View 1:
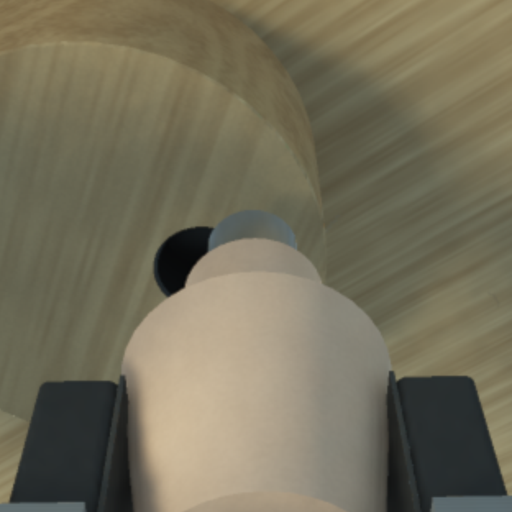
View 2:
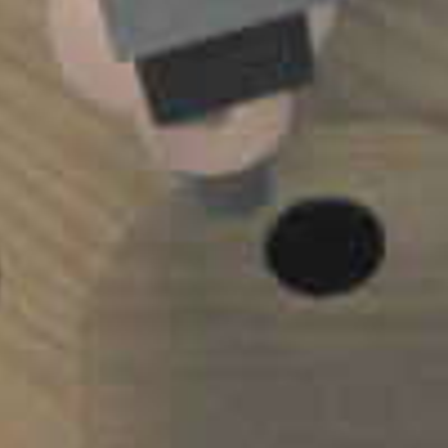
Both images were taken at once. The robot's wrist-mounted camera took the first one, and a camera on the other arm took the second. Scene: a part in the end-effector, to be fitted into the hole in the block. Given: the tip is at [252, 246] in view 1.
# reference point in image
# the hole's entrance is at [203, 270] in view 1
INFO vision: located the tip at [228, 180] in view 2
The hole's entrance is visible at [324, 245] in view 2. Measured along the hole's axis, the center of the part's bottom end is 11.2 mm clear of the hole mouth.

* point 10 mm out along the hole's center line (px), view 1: [201, 297]
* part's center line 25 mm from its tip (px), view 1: [254, 324]
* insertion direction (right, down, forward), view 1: [-0.02, -0.60, 0.80]
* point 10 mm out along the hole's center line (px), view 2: [319, 210]
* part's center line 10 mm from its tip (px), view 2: [220, 142]
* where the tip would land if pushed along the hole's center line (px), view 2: [237, 220]
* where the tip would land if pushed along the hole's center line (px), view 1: [252, 217]
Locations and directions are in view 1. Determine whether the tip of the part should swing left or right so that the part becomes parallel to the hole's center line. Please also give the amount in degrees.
0.7° right
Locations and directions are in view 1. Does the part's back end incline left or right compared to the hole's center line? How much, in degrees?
0.7° right
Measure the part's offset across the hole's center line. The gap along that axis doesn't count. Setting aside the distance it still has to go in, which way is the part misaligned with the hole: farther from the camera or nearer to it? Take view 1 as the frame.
Nearer
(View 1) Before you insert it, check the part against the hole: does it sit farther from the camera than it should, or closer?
Closer
